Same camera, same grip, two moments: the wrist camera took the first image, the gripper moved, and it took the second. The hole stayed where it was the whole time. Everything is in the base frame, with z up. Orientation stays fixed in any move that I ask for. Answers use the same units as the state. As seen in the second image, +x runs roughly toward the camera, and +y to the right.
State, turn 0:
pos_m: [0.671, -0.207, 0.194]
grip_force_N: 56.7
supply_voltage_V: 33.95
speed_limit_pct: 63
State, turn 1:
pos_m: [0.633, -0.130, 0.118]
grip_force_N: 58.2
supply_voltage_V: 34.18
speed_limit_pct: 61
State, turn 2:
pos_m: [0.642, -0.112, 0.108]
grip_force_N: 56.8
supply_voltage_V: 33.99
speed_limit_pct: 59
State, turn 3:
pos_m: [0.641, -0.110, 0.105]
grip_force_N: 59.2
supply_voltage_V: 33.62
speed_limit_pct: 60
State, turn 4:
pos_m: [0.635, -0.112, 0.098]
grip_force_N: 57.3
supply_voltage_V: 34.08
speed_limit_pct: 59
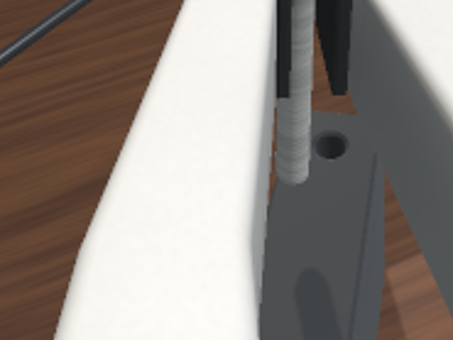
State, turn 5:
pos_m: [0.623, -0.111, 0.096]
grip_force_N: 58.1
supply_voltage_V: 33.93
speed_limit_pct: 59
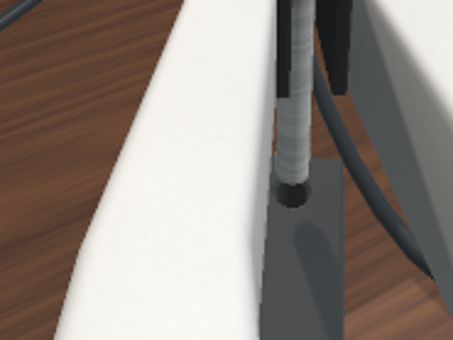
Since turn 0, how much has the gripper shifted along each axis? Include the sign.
[-0.048, 0.096, -0.098]

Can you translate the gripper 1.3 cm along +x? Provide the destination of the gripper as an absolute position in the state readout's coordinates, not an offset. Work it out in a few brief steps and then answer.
Now at [0.623, -0.111, 0.096]
Move by [0.013, 0.000, 0.000]
x: 0.623 + 0.013 = 0.636
y: -0.111 + 0.000 = -0.111
z: 0.096 + 0.000 = 0.096
Answer: [0.636, -0.111, 0.096]

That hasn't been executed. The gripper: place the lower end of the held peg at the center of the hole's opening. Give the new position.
[0.623, -0.111, 0.092]
